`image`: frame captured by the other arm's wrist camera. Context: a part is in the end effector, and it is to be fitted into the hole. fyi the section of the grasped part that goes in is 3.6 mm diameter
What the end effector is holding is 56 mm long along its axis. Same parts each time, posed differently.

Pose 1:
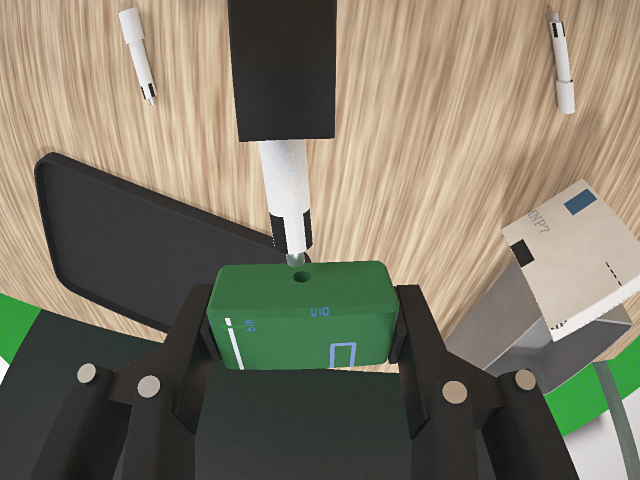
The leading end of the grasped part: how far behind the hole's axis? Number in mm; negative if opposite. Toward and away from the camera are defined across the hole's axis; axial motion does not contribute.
-0.5
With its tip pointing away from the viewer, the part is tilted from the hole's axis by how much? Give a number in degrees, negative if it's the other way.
+1
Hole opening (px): [302, 276]
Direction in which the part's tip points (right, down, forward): [0.06, 0.83, 0.55]

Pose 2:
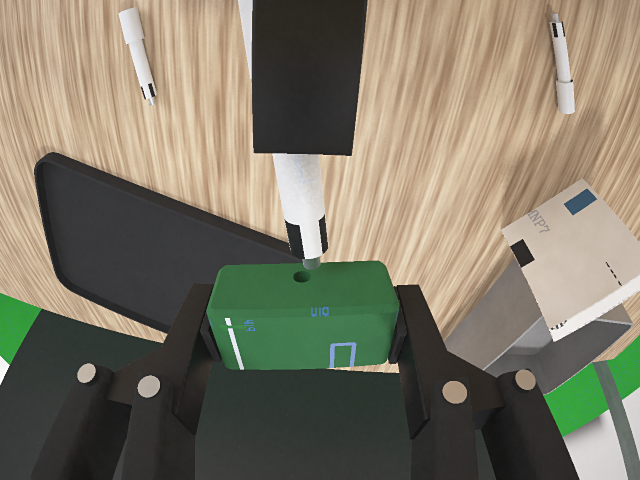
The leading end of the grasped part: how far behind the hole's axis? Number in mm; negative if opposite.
+0.3
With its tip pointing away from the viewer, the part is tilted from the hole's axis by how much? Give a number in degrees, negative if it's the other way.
+5
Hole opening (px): [302, 276]
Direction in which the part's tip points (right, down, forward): [0.10, 0.80, 0.60]

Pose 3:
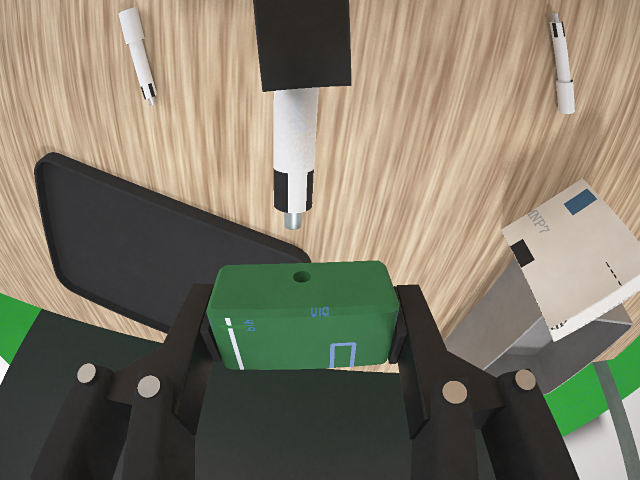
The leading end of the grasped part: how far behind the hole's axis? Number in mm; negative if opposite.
+3.6
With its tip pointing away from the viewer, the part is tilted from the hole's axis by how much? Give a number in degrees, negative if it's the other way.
0
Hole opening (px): [302, 276]
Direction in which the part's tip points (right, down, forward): [-0.05, 0.85, 0.53]

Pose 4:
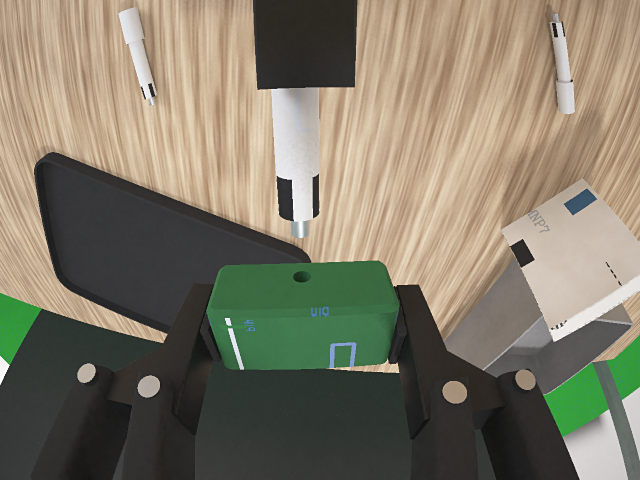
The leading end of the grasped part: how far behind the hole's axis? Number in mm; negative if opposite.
0.0
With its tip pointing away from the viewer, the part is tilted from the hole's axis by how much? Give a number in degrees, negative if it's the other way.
0
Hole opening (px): [302, 276]
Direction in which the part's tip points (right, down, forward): [0.00, 0.85, 0.53]

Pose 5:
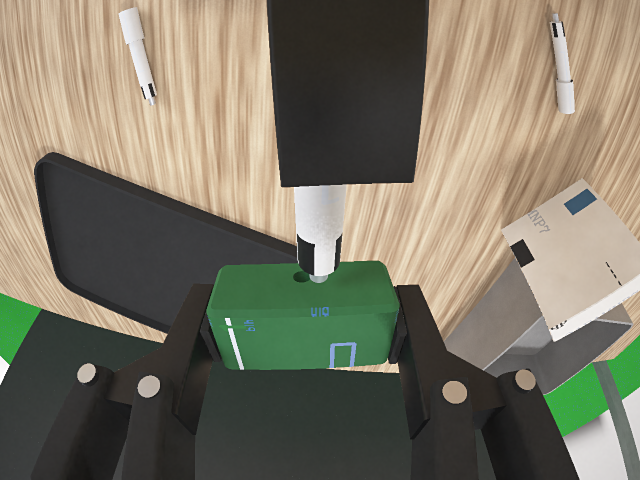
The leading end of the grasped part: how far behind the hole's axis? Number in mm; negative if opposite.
-5.1
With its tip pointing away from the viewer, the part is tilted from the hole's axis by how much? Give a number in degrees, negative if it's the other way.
+13
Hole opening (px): [302, 276]
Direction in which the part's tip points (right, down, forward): [-0.01, 0.71, 0.71]

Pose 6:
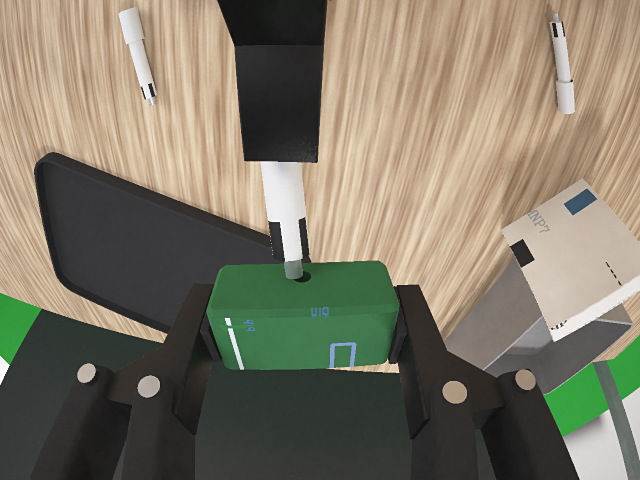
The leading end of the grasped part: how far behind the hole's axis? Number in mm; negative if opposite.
-0.4
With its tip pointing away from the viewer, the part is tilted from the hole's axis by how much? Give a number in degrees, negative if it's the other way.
-15
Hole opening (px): [302, 276]
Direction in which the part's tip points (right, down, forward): [0.09, 0.95, 0.29]

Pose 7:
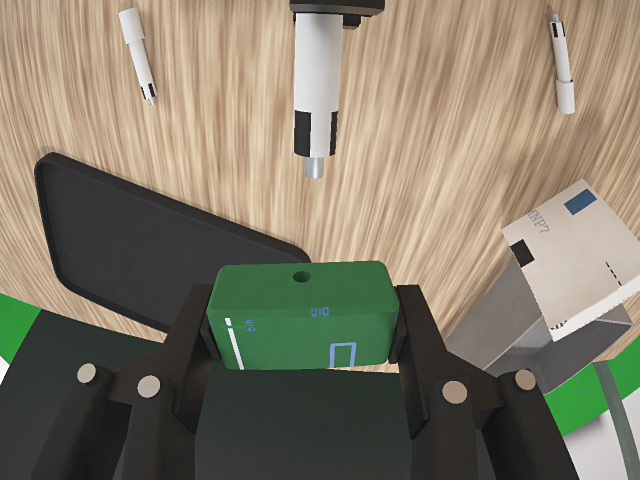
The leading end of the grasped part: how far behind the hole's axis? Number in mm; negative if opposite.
+3.2
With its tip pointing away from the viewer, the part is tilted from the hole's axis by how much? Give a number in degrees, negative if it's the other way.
+1
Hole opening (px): [302, 276]
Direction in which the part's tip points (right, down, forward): [-0.04, 0.84, 0.54]

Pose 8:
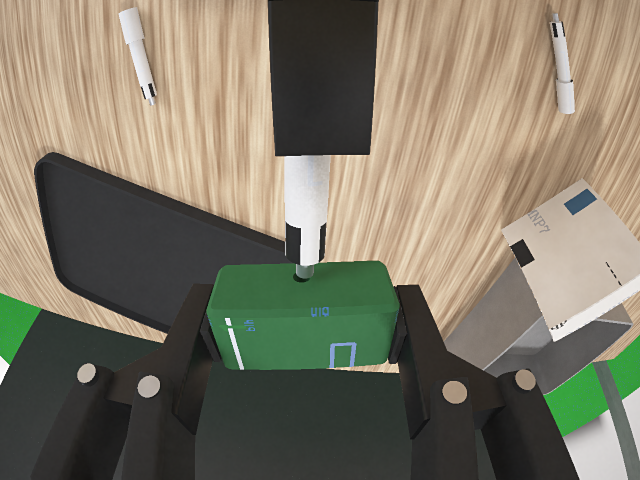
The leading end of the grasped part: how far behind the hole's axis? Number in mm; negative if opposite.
-1.8
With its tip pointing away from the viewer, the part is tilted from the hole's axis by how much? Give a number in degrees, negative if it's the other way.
0
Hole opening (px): [302, 276]
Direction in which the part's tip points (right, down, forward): [-0.04, 0.85, 0.53]
